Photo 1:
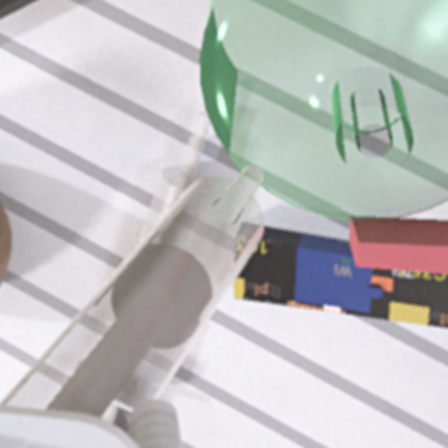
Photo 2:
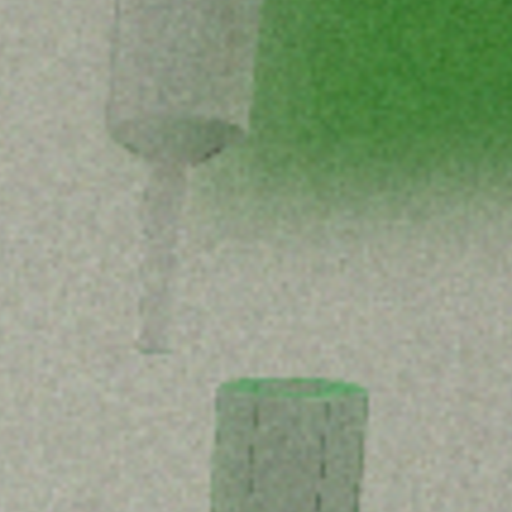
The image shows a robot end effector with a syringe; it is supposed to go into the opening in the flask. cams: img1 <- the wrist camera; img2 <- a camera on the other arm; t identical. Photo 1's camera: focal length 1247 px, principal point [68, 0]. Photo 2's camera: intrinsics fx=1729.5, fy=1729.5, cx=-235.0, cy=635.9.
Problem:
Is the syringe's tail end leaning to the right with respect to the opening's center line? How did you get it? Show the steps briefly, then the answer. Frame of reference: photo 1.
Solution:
Tip at [253, 175]
50 mm back along its center line: [164, 293]
If it were straight, that would be at [243, 335]
The difference has a component of 77.6 px to the left
At about 7.52 px/mm, that's 77.6 / 7.52 = 10.3 mm
Its tail end leans asin(10.3 / 50) = 12° that way, so its tip points to the right
Final answer: No
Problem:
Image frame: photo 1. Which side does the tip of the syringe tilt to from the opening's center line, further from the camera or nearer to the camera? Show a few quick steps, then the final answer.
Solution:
Tip at [253, 175]
50 mm back along its center line: [164, 293]
If it were straight, that would be at [243, 335]
The difference has a component of 37.0 px nearer to the camera
At about 6.66 px/mm, that's 37.0 / 6.66 = 5.6 mm
Its tail end leans asin(5.6 / 50) = 6° that way, so its tip points further from the camera
Final answer: Further
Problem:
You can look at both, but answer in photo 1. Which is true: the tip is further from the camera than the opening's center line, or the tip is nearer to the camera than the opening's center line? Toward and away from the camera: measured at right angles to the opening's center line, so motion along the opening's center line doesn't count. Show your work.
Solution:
Photo 1: tip at [253, 175], opening at [374, 141]
Photo 2: tip at [155, 352], opening at [292, 386]
Let g be the gap along the axis, d the offset away from photo 1's camera, and s the offset to the right in photo 1
s ≈ -20.3 mm
In photo 1 it looks 3.0 mm out along the axis: 0.4 g + 0.91 d + 0.11 s = 3.0
In photo 2 it looks 2.8 mm out along the axis: 0.99 g - 0.06 d - 0.13 s = 2.8
Solving: g = 0.5 mm, d = 5.5 mm
Final answer: Further
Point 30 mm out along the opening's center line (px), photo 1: [388, 224]
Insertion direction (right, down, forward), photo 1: [0.16, -0.29, 0.94]
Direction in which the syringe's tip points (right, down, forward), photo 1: [0.37, -0.19, 0.91]
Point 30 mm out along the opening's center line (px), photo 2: [320, 21]
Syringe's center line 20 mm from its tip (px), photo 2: [173, 145]
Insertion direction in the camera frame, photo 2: [0.01, 0.96, 0.28]
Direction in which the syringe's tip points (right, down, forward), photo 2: [-0.08, 1.00, 0.07]
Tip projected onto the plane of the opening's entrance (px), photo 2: [155, 358]
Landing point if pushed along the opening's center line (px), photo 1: [253, 173]
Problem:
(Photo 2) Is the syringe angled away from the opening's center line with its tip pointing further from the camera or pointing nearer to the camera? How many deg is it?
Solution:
13° nearer
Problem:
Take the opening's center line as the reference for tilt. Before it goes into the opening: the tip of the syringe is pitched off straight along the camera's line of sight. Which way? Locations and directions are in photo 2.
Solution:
Toward the lens
